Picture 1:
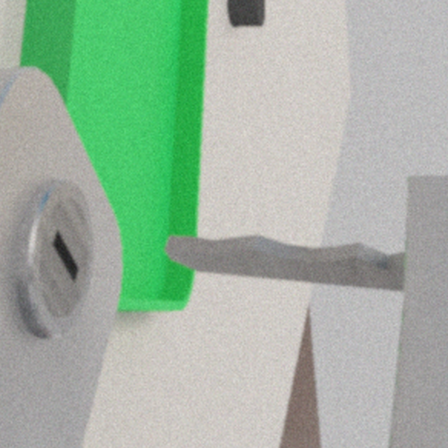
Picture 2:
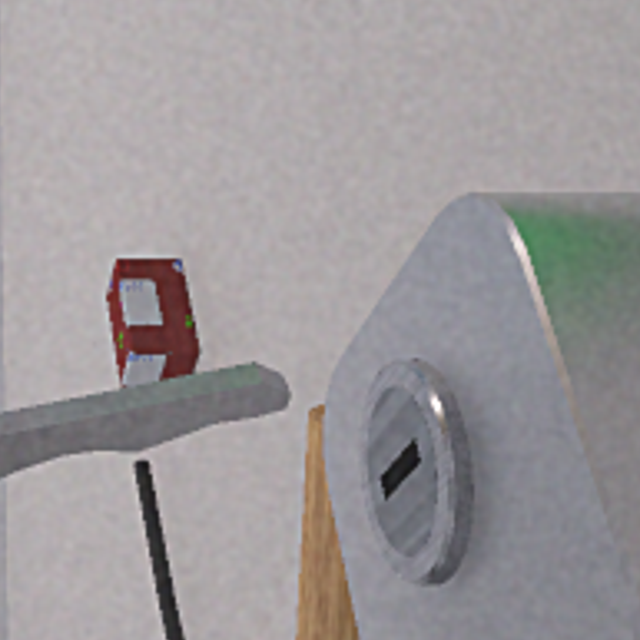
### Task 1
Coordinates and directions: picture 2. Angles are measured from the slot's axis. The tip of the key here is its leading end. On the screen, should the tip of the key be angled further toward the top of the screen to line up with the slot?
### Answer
No
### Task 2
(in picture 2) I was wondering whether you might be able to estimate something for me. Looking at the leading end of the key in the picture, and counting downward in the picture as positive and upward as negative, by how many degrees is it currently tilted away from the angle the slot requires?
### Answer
-12°
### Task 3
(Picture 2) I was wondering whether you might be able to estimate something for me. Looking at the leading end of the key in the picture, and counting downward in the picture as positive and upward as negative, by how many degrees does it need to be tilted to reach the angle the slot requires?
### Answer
+12°
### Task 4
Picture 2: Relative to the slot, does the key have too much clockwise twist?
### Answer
No.
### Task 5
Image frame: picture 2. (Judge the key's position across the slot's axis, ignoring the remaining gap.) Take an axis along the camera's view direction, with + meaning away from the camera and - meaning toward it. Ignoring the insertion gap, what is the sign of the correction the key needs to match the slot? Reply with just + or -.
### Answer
+
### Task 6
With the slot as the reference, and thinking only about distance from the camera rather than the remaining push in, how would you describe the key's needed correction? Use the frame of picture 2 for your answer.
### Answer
Further from the camera
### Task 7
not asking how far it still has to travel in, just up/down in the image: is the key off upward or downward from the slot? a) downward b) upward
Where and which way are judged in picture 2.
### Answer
b
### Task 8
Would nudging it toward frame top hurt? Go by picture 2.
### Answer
Yes
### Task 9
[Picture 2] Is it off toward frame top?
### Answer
Yes
